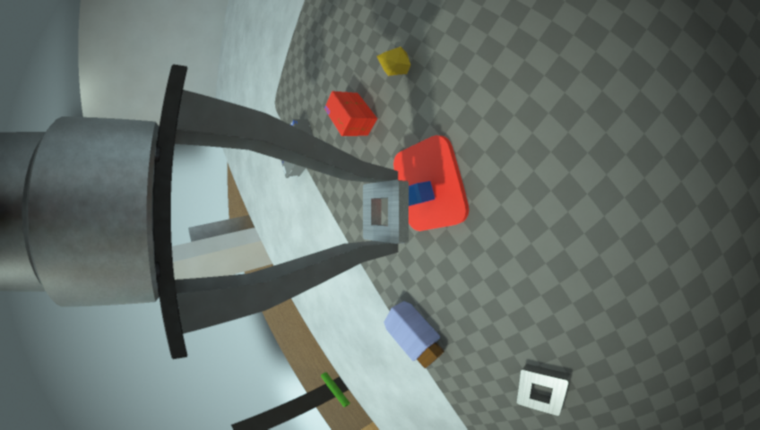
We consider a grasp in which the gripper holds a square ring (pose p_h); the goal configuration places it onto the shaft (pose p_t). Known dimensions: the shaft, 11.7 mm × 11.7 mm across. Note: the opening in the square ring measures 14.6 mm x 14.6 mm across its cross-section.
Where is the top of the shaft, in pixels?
[410, 195]
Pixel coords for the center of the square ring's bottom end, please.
[389, 211]
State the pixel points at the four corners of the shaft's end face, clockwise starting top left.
[404, 190], [413, 186], [417, 200], [407, 203]
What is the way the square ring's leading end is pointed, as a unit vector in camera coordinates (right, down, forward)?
[0.80, 0.00, 0.60]
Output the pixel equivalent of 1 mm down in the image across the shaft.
1.7
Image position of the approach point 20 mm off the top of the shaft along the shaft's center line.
[385, 200]
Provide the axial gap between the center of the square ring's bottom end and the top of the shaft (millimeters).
19 mm
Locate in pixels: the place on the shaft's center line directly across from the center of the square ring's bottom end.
[387, 200]
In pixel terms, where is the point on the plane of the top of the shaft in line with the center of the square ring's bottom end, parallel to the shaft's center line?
[412, 205]
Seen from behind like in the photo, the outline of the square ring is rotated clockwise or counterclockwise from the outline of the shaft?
clockwise
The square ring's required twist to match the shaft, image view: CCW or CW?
CCW
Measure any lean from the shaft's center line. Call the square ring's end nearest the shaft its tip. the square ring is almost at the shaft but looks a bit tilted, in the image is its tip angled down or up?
its tip is angled down.
